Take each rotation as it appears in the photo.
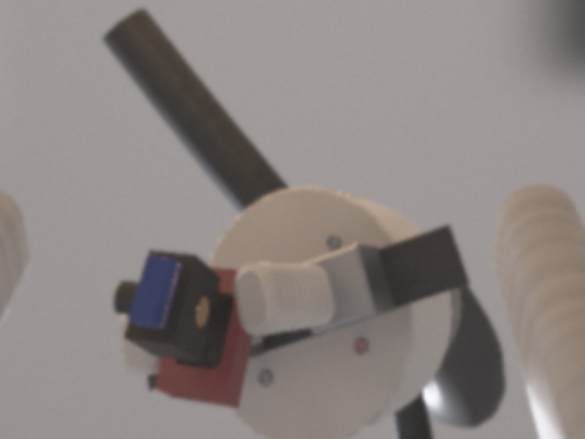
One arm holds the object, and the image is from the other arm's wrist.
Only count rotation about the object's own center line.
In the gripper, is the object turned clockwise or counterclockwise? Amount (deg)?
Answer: 20.0 degrees clockwise

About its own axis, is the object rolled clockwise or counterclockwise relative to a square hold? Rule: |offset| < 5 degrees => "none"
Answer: clockwise
